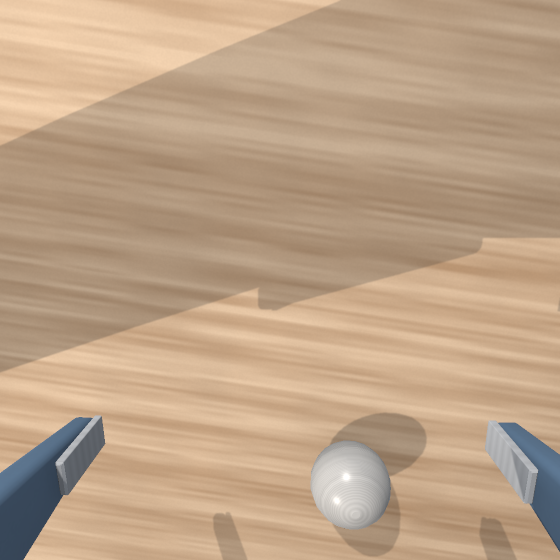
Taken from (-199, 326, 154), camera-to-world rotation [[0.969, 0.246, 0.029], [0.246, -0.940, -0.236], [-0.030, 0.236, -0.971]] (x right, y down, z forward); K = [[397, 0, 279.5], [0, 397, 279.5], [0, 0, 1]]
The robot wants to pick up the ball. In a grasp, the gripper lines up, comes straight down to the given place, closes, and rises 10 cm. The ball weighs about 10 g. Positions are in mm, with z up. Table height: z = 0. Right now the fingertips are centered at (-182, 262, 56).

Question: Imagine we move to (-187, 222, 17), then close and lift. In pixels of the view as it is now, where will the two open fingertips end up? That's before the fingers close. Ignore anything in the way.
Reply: (125, 451) and (391, 455)

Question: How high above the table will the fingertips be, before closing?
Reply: 17 mm

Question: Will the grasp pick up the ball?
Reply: No.
